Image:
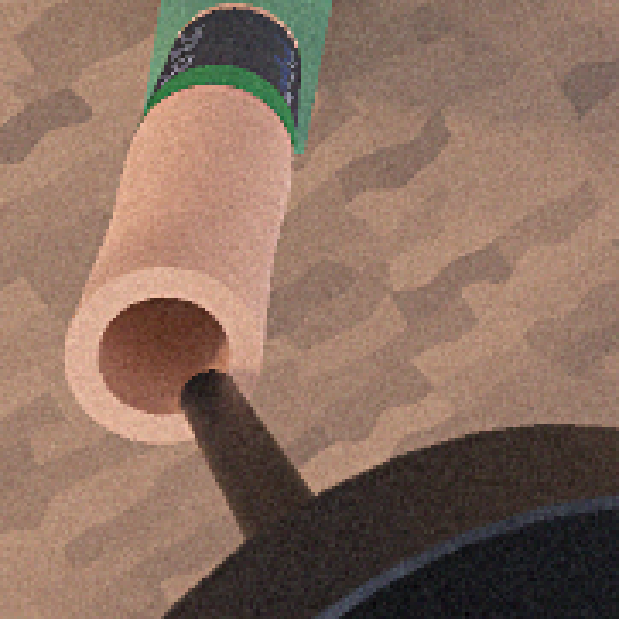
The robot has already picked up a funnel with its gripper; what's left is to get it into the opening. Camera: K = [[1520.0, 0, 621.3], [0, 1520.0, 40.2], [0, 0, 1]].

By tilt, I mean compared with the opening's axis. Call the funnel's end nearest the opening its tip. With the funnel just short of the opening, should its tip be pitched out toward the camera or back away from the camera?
Out toward the camera

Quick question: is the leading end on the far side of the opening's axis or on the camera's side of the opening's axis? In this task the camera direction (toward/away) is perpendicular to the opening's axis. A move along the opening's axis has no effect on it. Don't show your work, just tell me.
Far side

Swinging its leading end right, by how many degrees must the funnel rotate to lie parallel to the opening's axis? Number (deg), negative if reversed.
18

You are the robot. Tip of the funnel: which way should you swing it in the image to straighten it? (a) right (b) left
a

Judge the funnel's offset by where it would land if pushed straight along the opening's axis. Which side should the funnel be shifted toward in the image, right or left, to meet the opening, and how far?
Left, 5.3 mm

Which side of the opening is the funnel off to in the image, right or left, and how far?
Right, 5.3 mm

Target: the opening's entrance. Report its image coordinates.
(164, 356)

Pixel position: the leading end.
(208, 396)

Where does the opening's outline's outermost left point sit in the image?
(98, 346)

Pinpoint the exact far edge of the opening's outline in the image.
(152, 414)

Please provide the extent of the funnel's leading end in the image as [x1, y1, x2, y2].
[179, 370, 236, 423]

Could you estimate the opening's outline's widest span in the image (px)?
133 px

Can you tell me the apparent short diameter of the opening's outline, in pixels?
117 px

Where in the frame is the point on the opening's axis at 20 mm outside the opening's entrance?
(141, 448)

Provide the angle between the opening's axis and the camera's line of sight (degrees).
26°

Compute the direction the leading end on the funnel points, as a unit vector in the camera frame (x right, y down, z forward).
[-0.48, -0.21, 0.85]

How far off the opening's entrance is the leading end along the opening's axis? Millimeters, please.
1.1 mm

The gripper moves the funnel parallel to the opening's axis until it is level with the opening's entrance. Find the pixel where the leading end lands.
(208, 391)

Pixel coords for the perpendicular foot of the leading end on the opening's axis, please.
(163, 360)
